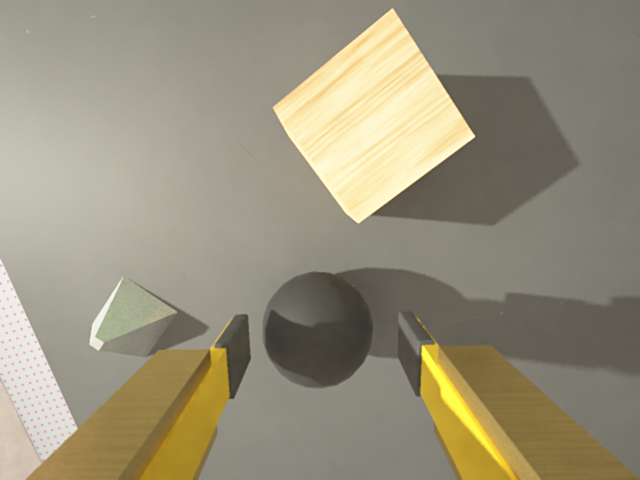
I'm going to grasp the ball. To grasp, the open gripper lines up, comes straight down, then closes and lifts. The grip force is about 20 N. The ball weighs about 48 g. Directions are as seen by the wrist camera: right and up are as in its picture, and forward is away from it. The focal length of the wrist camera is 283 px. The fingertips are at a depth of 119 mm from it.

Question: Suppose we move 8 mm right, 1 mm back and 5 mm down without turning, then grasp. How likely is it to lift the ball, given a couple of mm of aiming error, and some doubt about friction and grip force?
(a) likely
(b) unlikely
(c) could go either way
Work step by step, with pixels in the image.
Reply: Open fingertips: [267, 350] and [416, 348]
Their height above the table: 48 mm
Way in: clear.
The fingers overlap it by 6 mm from their tips.
They meet a corner or a slope.
That's too steep for friction to hold.
Answer: b

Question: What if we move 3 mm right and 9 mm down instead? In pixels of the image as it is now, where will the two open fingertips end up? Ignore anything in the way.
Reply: [257, 357] and [405, 355]

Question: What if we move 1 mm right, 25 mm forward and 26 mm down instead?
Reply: [264, 370] and [386, 368]

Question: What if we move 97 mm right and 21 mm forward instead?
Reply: [456, 322] and [582, 320]
